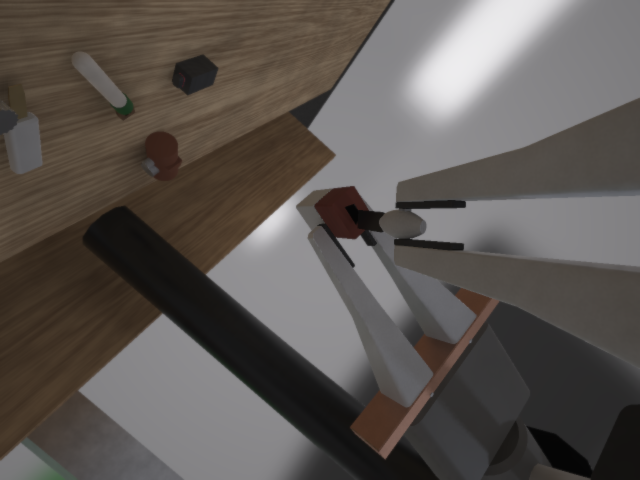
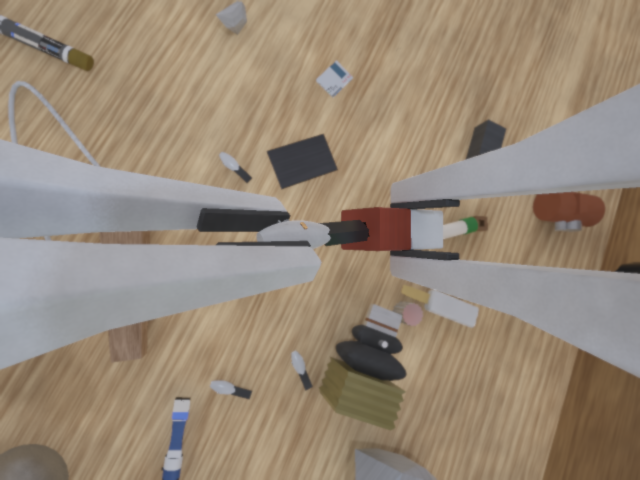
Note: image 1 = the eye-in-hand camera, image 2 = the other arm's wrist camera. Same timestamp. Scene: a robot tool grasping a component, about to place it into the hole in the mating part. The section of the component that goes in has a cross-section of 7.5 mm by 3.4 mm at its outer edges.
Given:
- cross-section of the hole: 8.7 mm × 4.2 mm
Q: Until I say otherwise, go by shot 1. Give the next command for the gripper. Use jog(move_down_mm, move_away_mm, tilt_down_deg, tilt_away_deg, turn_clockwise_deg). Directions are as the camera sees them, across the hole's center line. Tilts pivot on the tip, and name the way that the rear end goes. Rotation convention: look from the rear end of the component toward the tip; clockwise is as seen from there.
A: jog(-2.6, -2.2, -3, 3, -40)

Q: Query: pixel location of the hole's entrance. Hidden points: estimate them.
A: (354, 212)

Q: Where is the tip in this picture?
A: (361, 219)

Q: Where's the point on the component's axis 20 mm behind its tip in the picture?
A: (392, 223)

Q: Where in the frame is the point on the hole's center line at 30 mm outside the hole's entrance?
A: (407, 212)

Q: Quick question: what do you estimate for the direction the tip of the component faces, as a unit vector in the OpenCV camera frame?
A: [-0.46, -0.10, 0.88]

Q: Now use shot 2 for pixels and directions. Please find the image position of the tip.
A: (362, 228)

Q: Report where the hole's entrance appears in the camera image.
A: (359, 229)

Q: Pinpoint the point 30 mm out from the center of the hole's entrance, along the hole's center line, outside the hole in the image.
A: (276, 229)

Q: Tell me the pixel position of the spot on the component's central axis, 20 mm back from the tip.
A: (310, 234)

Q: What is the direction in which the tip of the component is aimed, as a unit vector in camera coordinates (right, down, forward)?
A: [0.79, -0.08, 0.61]

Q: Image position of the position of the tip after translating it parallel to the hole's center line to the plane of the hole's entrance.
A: (366, 228)

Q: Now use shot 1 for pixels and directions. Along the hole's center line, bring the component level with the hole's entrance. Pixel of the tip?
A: (358, 219)
